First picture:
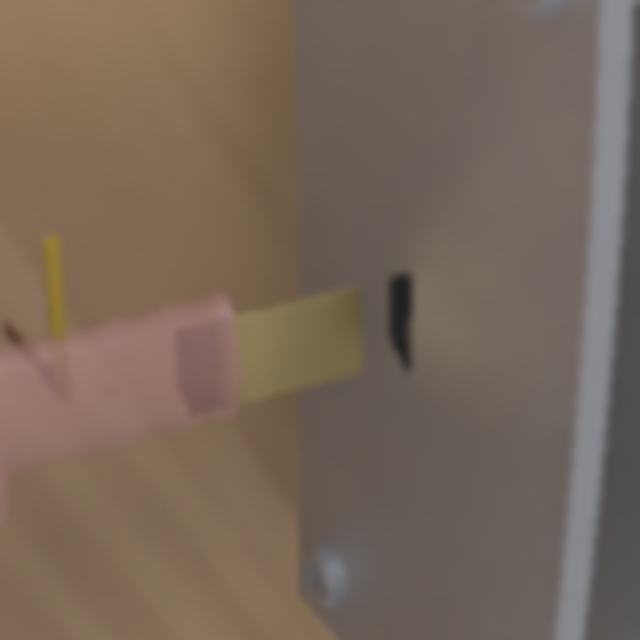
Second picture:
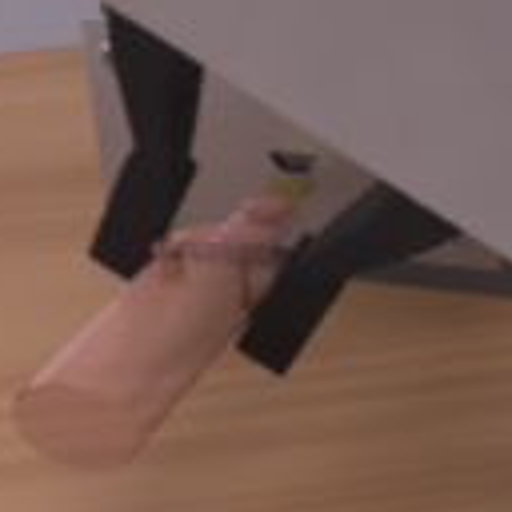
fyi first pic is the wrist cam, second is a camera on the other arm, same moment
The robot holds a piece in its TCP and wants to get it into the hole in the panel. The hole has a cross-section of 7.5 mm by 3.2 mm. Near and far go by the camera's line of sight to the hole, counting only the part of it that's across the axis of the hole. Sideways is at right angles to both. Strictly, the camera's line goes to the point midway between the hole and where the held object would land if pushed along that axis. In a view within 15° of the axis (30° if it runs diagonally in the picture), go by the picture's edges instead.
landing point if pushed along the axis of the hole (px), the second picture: (301, 178)
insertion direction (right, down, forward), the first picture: [0.95, -0.25, 0.19]

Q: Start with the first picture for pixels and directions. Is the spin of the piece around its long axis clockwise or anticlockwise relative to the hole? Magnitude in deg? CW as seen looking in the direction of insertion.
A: 0.0°
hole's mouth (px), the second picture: (293, 162)
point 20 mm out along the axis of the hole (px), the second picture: (243, 216)
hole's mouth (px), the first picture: (400, 316)
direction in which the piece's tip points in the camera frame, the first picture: [0.95, -0.25, 0.20]
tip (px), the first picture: (354, 323)
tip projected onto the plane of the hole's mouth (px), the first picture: (380, 316)
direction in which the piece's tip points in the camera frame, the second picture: [0.38, -0.53, 0.76]
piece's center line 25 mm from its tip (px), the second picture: (232, 254)
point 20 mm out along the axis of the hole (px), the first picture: (133, 384)
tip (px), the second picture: (296, 184)

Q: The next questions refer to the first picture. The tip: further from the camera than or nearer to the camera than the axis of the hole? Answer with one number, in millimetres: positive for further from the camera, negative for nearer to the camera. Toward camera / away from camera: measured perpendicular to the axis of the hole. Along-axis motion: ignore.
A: 2.8

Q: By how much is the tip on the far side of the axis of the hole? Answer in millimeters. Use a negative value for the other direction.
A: 2.8
